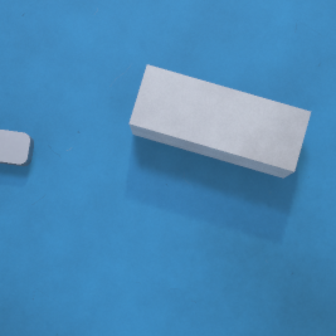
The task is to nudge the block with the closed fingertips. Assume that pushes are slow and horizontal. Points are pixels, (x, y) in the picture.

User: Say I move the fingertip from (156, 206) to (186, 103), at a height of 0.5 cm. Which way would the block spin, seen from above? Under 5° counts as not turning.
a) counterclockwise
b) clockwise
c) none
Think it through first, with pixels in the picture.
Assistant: In the picture, it goes mostly up.
The center of mass is at (217, 123). Projected to the push's height, it's at (216, 127).
The push's line passes left of the center of mass.
Pushing up, left of the center of mass, turns it clockwise.
Answer: b
